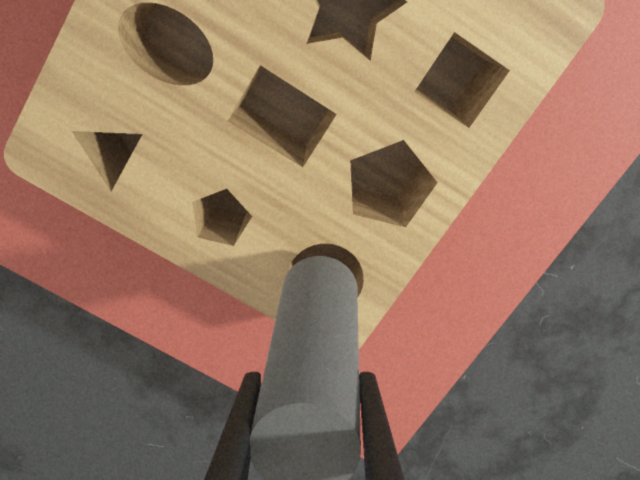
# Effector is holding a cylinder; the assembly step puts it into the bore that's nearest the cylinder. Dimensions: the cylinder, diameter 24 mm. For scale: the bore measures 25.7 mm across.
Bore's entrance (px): (325, 279)
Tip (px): (320, 290)
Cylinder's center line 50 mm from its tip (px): (311, 377)
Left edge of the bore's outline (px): (286, 278)
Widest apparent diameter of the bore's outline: 77 px
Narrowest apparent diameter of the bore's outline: 70 px
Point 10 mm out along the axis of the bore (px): (325, 291)
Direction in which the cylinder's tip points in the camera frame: [0.03, -0.37, 0.93]
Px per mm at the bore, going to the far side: 2.8
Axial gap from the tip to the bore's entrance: 10.3 mm
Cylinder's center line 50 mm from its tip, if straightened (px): (317, 372)
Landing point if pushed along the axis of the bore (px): (320, 277)

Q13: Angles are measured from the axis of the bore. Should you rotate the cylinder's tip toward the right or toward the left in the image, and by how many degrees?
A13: Toward the left, 2°

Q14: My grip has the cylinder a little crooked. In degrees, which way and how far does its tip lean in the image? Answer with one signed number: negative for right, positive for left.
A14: -2°

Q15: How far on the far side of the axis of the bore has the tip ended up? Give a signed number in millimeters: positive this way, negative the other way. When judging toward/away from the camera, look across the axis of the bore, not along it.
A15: -0.6

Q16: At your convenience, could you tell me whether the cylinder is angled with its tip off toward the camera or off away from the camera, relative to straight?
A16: Toward

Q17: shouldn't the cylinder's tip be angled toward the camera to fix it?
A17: no
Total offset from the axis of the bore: 1.7 mm
